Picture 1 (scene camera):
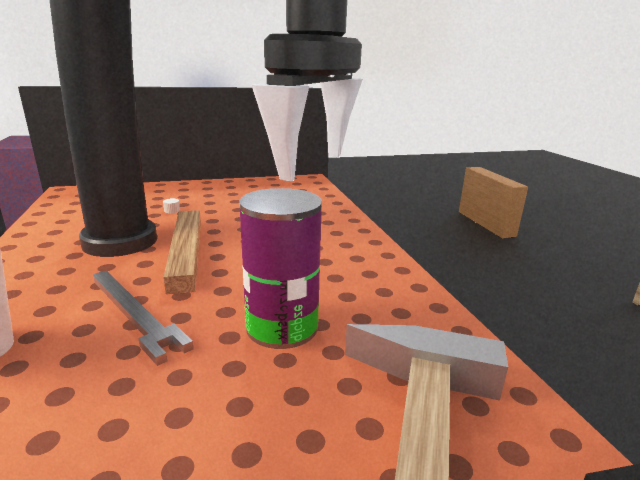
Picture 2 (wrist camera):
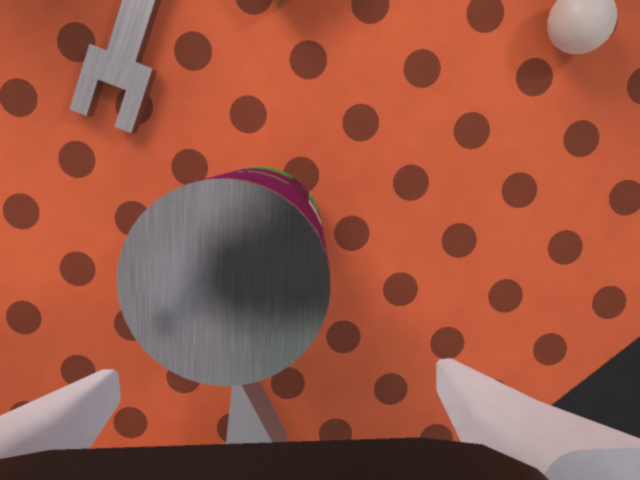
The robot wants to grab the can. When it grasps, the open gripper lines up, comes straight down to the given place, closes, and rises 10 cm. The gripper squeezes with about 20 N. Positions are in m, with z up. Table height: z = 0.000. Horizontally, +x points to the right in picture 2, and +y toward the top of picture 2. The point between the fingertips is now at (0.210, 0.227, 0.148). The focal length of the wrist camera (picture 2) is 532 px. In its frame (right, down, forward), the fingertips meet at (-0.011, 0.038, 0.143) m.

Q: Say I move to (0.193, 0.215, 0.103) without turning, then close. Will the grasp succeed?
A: No.
